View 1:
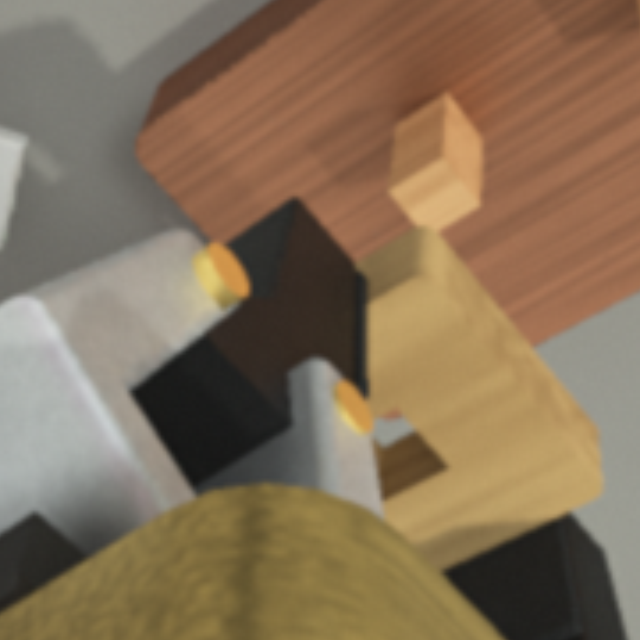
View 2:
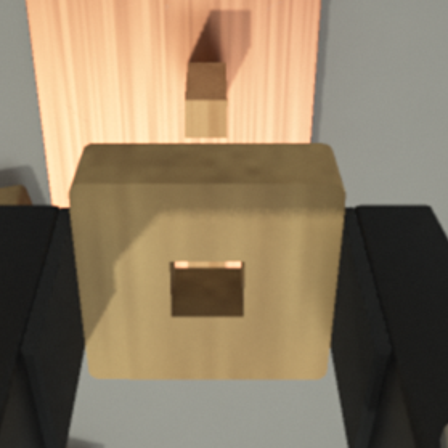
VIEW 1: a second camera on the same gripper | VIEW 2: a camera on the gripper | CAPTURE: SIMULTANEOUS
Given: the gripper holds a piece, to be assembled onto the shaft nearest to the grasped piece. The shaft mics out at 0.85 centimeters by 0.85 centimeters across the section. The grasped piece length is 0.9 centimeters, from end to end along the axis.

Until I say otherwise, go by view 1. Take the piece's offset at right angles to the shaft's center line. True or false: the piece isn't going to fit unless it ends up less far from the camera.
True
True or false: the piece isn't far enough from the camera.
False
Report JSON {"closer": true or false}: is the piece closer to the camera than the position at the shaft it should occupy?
{"closer": false}
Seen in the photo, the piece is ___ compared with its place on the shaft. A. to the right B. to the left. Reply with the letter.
B
